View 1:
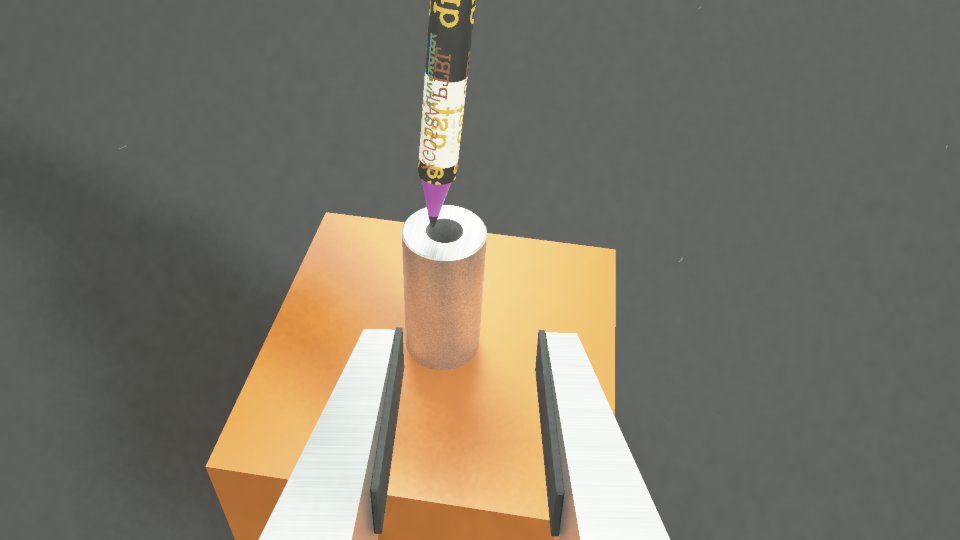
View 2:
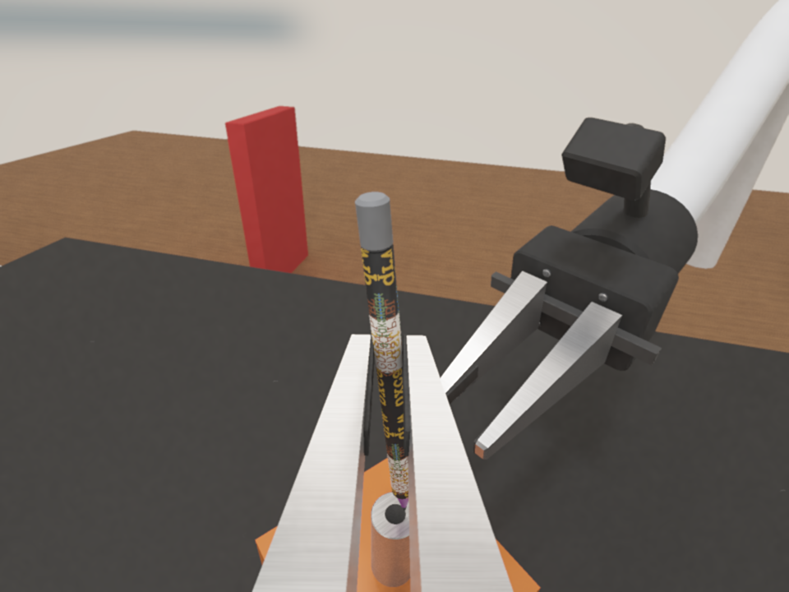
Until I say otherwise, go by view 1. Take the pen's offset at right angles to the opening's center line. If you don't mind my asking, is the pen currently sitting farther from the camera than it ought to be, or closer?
closer
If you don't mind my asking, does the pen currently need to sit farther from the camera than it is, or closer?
farther
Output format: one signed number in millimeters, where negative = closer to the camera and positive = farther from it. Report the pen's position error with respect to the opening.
-2.5
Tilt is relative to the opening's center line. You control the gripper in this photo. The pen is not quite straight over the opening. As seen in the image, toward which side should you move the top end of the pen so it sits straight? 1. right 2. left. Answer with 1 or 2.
2
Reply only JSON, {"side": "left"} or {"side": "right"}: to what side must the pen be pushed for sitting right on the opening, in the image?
{"side": "right"}
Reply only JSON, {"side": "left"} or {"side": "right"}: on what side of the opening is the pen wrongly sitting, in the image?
{"side": "left"}
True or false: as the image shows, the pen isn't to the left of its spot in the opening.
False
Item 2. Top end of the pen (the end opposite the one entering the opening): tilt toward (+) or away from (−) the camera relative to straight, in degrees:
-4°
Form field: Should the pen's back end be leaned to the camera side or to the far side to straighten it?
The back end should be leaned 4° to the camera side.
